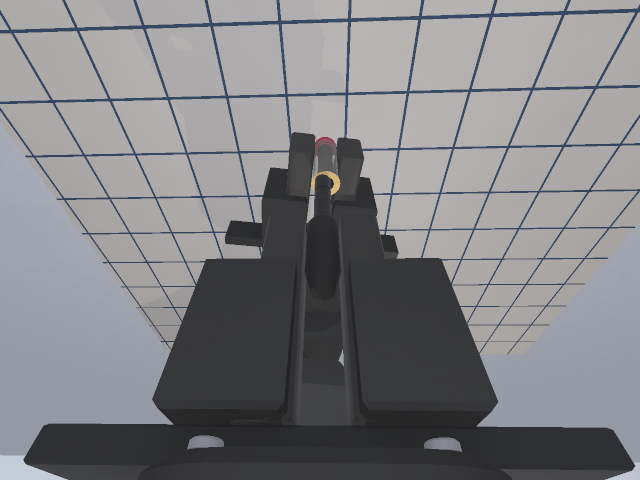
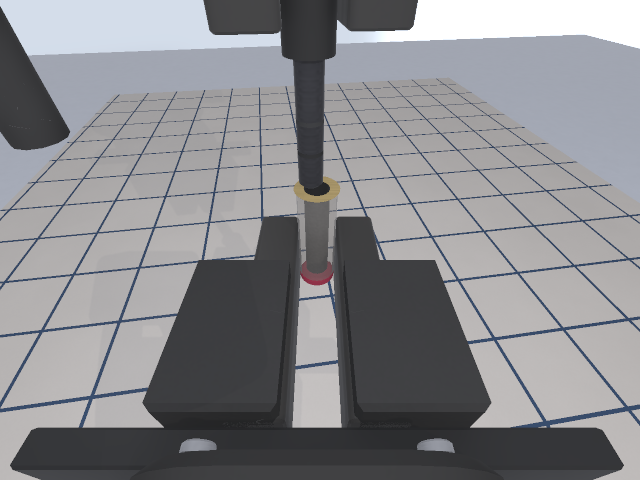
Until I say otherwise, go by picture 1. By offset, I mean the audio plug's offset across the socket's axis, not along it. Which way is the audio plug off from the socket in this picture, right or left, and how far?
Left, 1.3 mm
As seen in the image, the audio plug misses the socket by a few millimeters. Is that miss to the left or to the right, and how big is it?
To the left, 1.3 mm
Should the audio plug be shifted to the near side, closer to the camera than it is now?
No
